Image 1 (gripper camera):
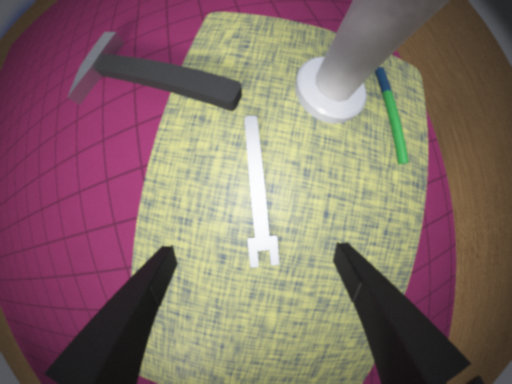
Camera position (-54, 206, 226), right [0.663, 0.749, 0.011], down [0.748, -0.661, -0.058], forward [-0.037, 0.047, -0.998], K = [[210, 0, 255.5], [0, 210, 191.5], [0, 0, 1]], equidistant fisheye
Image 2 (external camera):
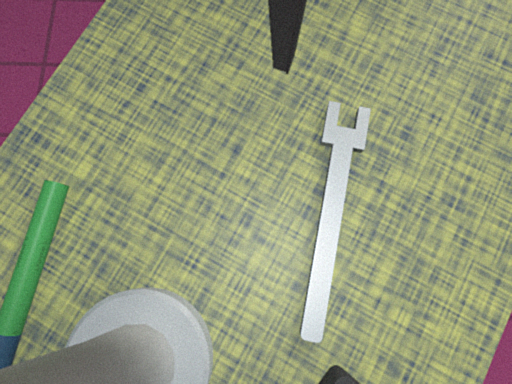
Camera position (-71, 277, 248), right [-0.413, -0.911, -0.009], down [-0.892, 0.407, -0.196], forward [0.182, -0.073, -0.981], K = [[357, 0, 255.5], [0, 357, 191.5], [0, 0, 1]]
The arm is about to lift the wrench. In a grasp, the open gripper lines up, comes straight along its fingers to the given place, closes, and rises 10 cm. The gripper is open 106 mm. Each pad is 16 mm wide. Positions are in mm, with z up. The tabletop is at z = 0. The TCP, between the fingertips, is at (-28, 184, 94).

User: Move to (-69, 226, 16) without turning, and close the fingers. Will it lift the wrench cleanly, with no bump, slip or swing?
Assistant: No.
